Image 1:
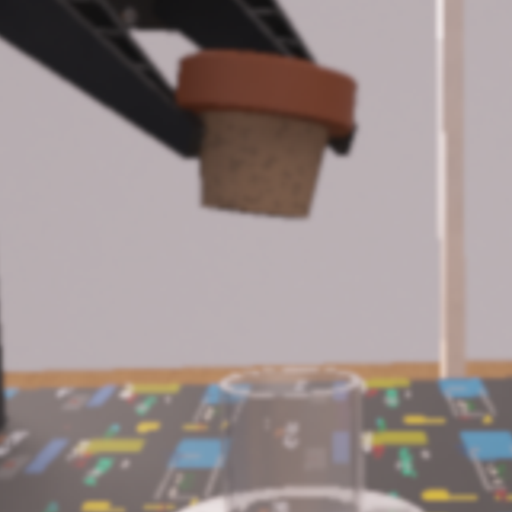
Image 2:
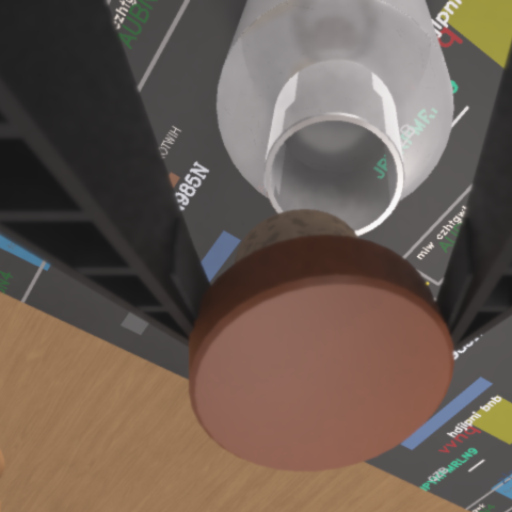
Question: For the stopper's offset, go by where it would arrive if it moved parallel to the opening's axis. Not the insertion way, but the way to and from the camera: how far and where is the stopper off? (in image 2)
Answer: 3 mm too close to the camera

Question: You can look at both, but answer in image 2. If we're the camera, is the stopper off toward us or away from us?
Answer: toward us

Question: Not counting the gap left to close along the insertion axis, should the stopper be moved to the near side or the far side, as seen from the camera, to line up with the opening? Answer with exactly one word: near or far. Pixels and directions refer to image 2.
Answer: far

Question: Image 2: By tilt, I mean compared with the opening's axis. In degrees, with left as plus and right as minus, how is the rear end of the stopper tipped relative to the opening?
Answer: -9.4°

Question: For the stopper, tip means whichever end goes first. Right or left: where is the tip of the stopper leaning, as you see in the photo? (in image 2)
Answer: left

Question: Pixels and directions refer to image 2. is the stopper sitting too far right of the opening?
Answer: no

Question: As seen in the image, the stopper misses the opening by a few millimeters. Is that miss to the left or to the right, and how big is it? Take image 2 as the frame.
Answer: To the left, 7 mm
